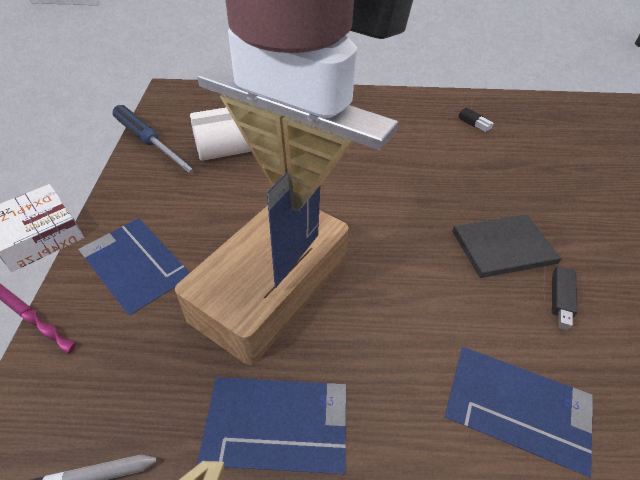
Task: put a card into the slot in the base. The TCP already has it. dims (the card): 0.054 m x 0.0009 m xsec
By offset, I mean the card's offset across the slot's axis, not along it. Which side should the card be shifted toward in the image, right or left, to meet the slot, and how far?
Left, 6 mm
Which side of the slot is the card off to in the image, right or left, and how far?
Right, 6 mm
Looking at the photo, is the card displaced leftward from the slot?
No
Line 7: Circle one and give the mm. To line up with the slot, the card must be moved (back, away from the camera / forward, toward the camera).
Forward, toward the camera, 3 mm
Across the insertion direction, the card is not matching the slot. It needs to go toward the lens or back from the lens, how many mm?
Toward the lens, 3 mm.
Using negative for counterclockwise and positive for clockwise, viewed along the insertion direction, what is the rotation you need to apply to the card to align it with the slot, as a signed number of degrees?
+4°
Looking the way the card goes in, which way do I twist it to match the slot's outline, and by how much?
Clockwise, 4°
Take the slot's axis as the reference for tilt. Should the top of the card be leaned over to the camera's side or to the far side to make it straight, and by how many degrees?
To the far side, 2 degrees.
